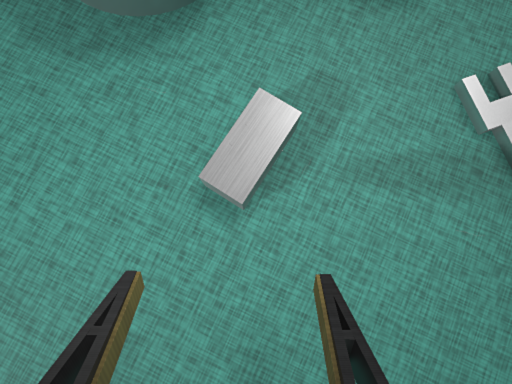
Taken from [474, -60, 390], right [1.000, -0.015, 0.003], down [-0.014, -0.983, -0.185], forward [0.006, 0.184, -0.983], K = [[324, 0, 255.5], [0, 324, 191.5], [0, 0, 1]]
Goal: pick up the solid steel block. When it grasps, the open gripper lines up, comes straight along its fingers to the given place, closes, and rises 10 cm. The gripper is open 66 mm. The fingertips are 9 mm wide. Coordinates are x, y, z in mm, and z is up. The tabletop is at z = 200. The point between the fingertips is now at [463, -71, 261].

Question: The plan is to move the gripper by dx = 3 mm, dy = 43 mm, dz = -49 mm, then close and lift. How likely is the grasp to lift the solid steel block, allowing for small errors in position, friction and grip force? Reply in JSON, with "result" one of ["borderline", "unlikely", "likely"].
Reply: {"result": "unlikely"}

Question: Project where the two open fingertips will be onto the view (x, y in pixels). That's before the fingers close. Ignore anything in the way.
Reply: [181, 192] and [299, 194]

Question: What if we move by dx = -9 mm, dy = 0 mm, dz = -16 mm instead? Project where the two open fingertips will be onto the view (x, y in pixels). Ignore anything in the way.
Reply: [135, 276] and [287, 278]

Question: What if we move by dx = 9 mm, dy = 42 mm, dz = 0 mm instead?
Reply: [169, 171] and [330, 174]

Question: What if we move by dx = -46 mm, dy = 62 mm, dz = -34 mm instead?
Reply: [83, 152] and [209, 154]

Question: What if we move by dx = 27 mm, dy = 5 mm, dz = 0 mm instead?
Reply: [214, 263] and [383, 266]
